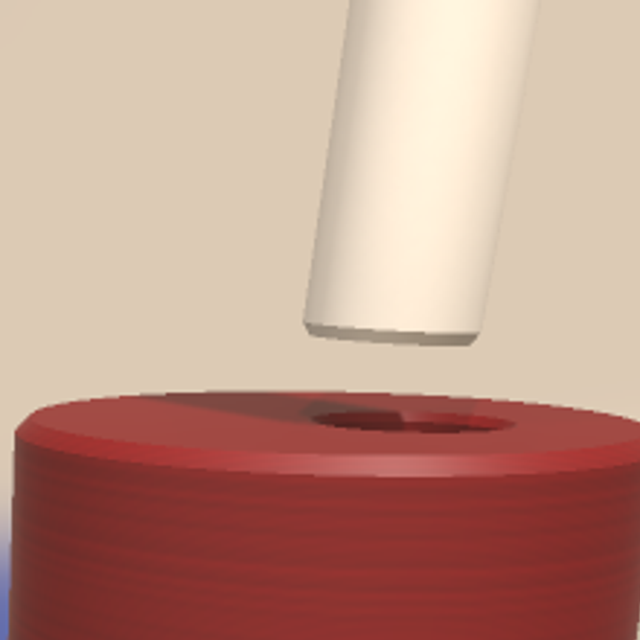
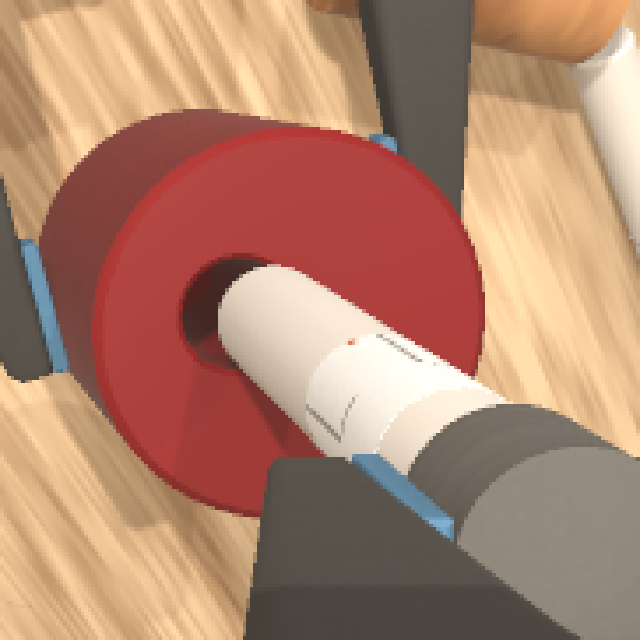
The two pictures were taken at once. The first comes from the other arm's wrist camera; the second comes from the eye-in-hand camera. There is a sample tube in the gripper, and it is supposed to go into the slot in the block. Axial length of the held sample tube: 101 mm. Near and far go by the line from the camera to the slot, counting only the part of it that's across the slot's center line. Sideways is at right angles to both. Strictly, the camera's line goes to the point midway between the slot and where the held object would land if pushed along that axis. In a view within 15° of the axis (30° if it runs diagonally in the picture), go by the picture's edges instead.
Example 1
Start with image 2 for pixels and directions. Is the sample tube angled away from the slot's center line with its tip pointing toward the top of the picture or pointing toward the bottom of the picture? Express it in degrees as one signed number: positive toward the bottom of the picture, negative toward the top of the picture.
-2
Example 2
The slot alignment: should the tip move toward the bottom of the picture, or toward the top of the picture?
down
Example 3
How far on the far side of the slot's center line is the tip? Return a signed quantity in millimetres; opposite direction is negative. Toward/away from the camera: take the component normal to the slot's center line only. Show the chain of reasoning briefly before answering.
Image 2: tip at (270, 319), slot at (238, 315)
Image 1: tip at (388, 339), slot at (410, 421)
Let g be the gap along the axis, d the offset away from image 2's camera, and s the offset downward in image 2
s ≈ -1.6 mm
In image 2 it looks 3.4 mm out along the axis: 0.28 g + 0.96 d + 0.01 s = 3.4
In image 1 it looks 6.3 mm out along the axis: 0.99 g + 0.05 d + 0.1 s = 6.3
Solving: g = 6.4 mm, d = 1.7 mm
Answer: 1.7
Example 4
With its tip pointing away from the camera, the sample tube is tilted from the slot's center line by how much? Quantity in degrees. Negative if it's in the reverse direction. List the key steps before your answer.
If it were straight, the sample tube would be seen about 17° from end-on
It's seen about 14° from end-on
Its rear end leans 17 - 14 = 3° nearer to the camera, so its tip points further from the camera
Answer: 3
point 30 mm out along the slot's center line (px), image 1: (454, 11)
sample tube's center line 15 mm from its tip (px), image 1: (421, 136)
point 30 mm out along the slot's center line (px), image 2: (305, 357)
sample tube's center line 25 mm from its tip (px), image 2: (316, 356)
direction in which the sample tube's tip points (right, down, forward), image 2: [0.01, -0.20, 0.98]
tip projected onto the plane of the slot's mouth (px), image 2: (257, 311)
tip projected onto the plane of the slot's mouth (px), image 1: (380, 421)
